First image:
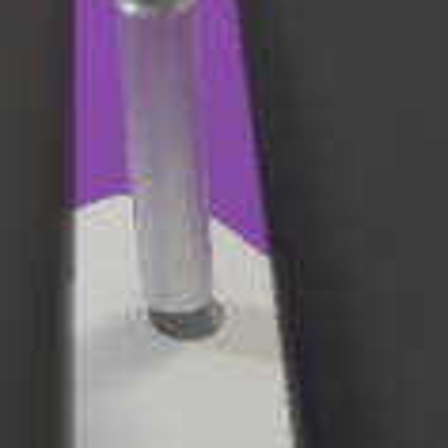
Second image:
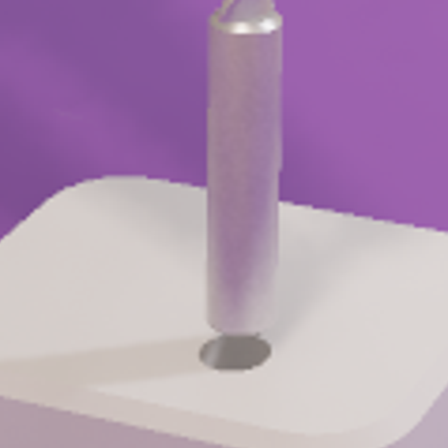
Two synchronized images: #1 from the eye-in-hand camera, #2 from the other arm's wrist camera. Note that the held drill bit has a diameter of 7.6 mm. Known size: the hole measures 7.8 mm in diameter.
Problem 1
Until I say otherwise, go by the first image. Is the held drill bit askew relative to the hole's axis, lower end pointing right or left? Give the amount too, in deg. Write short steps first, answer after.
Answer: Lower end at (177, 293)
30 mm back along its center line: (159, 40)
If it were straight, that would be at (179, 39)
The difference has a component of 19.7 px left
At about 10.62 px/mm, that's 19.7 / 10.62 = 1.9 mm
Its top leans asin(1.9 / 30) = 4° that way, so its lower end points right
=> right, 4°

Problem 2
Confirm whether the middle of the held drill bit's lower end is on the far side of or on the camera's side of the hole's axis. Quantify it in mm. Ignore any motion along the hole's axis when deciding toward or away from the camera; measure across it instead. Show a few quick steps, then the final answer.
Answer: The first image: lower end at (177, 293), hole at (186, 314)
The second image: lower end at (240, 324), hole at (235, 352)
Let g be the gap along the axis, d the offset away from the first image's camera, and s the offset to the right in the first image
s ≈ -1.0 mm
In the first image it looks 2.0 mm out along the axis: 0.76 g + 0.65 d = 2.0
In the second image it looks 2.9 mm out along the axis: 0.86 g - 0.47 d - 0.19 s = 2.9
Solving: g = 2.9 mm, d = -0.4 mm
=> camera's side, 0.4 mm
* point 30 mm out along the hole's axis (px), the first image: (189, 63)
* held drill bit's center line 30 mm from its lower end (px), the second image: (245, 63)
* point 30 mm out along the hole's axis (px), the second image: (223, 96)
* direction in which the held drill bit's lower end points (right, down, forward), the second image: [-0.03, 0.97, 0.26]
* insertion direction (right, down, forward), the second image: [0.03, 0.96, 0.29]
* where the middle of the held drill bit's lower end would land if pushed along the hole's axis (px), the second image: (242, 348)
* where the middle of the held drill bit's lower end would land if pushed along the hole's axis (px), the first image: (176, 317)

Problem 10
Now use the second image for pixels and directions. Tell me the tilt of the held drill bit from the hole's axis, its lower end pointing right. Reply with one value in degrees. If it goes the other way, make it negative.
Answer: -3

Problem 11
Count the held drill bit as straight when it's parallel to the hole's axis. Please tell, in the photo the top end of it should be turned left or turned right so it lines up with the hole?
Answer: left
